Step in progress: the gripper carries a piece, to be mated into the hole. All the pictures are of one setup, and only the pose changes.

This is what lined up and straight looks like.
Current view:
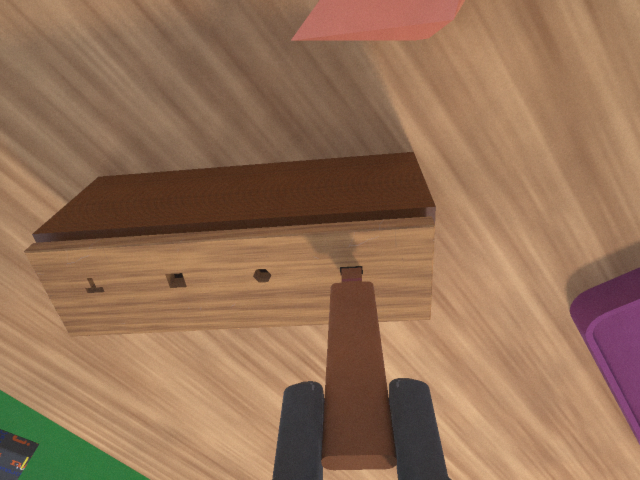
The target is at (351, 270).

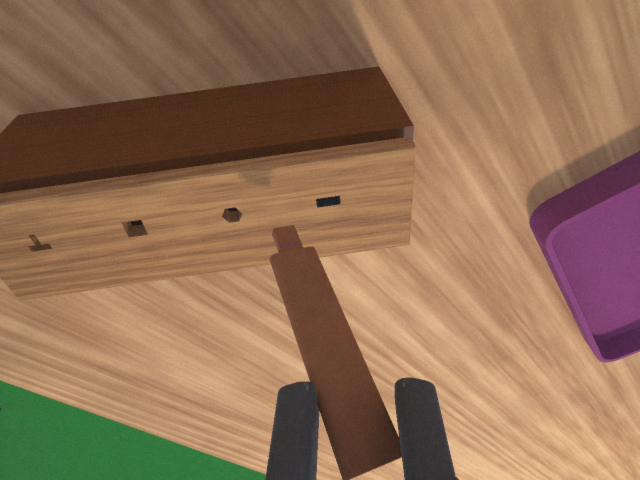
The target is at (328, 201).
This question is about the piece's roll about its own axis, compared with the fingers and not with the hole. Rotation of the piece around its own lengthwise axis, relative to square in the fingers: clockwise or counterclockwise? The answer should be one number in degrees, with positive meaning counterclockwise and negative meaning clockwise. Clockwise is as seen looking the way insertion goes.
-19
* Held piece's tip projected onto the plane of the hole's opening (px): (281, 207)

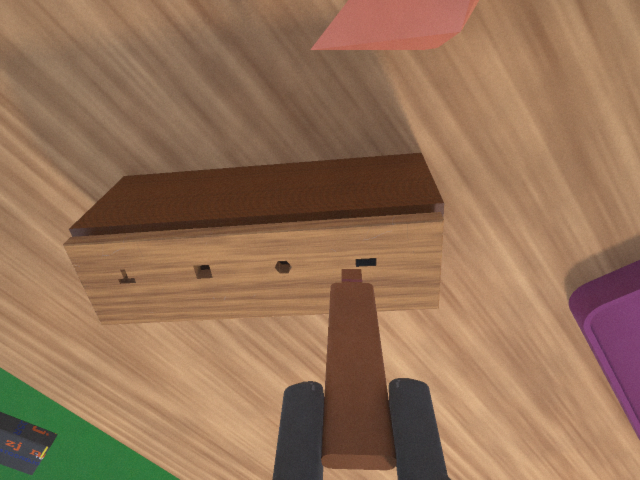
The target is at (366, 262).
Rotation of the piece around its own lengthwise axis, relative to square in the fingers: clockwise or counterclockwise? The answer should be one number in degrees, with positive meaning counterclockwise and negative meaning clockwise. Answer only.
-5
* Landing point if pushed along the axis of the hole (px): (350, 252)

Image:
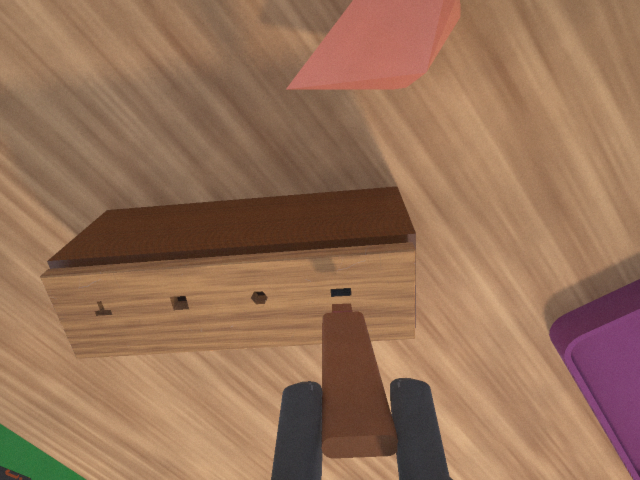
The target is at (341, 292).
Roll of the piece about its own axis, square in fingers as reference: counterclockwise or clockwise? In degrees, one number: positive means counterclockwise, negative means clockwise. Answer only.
-2
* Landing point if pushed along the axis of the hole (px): (341, 292)

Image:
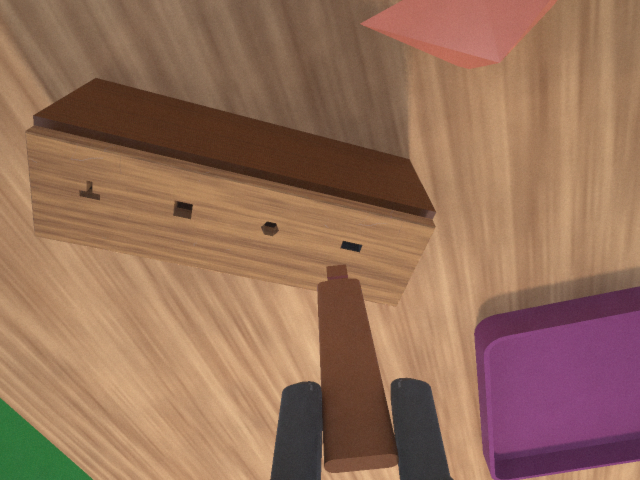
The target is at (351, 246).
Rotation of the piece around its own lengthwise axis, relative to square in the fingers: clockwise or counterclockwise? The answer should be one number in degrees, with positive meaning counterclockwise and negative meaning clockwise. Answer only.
0
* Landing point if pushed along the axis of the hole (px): (333, 241)

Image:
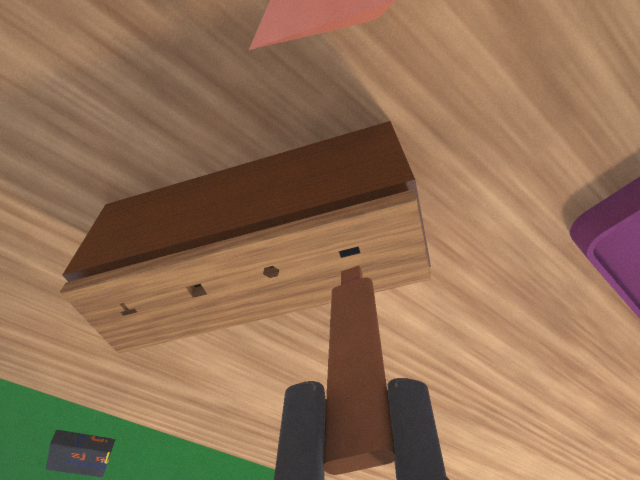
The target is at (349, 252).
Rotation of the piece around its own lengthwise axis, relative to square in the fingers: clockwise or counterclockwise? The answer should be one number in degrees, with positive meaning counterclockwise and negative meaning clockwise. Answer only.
19
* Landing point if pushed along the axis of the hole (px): (347, 244)

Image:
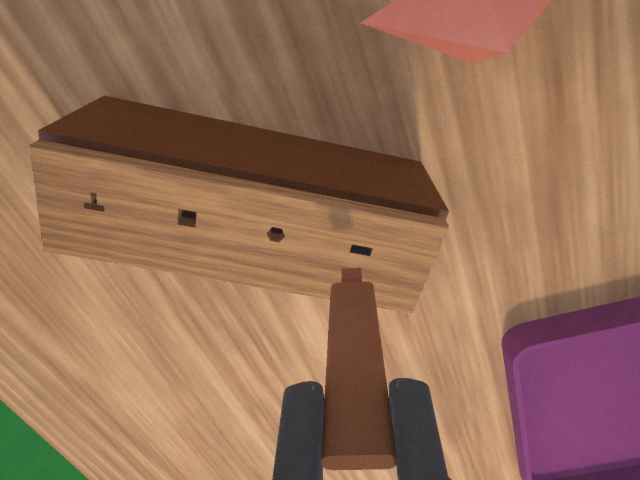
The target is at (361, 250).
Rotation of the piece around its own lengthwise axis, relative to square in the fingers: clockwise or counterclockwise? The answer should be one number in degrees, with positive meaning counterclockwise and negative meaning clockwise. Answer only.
0
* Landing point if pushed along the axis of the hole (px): (349, 254)

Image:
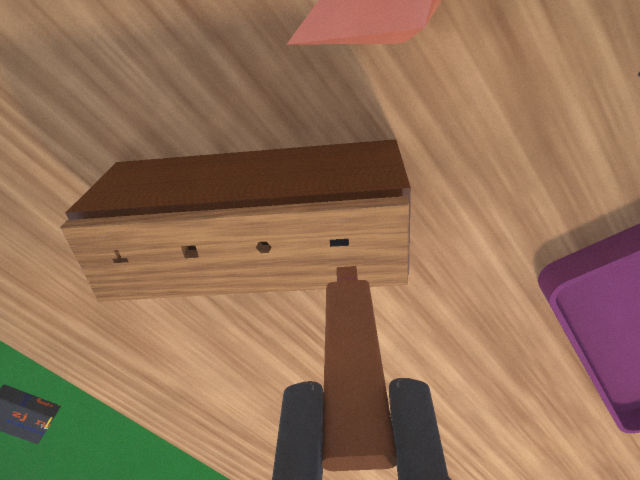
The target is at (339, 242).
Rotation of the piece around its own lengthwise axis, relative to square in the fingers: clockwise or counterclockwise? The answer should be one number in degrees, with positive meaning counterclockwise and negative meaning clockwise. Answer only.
0
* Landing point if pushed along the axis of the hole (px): (345, 226)
